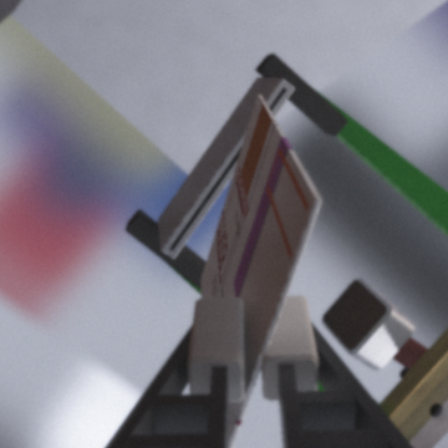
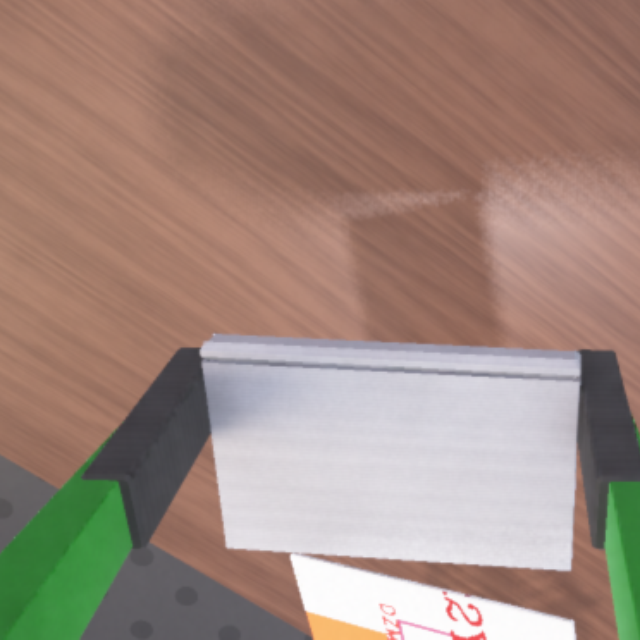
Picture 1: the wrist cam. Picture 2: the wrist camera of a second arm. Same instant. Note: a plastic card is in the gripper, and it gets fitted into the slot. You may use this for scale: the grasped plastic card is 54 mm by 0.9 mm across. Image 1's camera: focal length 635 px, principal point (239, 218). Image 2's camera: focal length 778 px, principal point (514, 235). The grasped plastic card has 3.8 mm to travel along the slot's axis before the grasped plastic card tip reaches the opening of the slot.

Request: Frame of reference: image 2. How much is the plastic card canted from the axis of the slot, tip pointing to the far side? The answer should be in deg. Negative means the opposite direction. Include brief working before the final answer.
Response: Tip at (419, 584)
10 mm back along its center line: (429, 630)
If it were straight, that would be at (421, 630)
The difference has a component of 1.5 px to the near side
At about 4.75 px/mm, that's 1.5 / 4.75 = 0.3 mm
Its back end leans asin(0.3 / 10) = 2° that way, so its tip points to the far side
Answer: +2
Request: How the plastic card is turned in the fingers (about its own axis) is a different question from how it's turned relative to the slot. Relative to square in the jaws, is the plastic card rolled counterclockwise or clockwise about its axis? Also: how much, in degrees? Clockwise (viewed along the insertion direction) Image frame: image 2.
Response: 19° clockwise
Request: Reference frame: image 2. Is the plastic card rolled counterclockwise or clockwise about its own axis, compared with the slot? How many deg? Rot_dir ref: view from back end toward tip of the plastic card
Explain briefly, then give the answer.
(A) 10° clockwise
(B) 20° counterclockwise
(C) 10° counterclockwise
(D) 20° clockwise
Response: Across its tip, its midline runs from (297, 554) to (563, 619)
Matched to the slot, that would run from (272, 591) to (573, 576)
So it's rolled about 20° counterclockwise
Answer: B
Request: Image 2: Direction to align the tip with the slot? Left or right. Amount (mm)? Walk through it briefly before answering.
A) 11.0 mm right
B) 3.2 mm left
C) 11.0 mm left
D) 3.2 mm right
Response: Tip at (419, 584), slot at (399, 550)
Gap along the axis ≈ 3.8 mm
Pushed straight in, it lands at (418, 565)
Its miss has a component of 19.3 px right
Scale that way ≈ 6.09 px/mm
Offset = 19.3 / 6.09 = 3.2 mm
Answer: B
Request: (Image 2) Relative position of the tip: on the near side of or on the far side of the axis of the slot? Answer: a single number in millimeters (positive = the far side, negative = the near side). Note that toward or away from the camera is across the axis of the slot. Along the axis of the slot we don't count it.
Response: -3.9
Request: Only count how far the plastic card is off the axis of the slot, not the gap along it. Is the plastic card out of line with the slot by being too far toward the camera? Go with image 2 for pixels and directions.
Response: Yes
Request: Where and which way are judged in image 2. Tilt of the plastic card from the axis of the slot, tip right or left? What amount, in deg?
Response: 8° left
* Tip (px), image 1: (229, 191)
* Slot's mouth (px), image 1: (227, 170)
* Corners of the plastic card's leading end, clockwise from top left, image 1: (256, 99), (259, 100), (205, 274), (202, 273)
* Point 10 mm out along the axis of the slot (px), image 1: (232, 176)
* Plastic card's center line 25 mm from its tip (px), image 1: (234, 223)
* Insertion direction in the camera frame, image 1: [-0.15, -0.22, 0.96]
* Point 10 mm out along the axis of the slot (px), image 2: (401, 597)
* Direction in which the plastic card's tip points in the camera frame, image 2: [-0.13, -0.94, -0.32]
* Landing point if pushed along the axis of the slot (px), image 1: (227, 188)
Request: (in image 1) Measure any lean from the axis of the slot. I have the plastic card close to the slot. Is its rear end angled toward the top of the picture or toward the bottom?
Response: Bottom
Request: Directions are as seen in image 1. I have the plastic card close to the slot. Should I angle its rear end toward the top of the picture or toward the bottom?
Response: Top
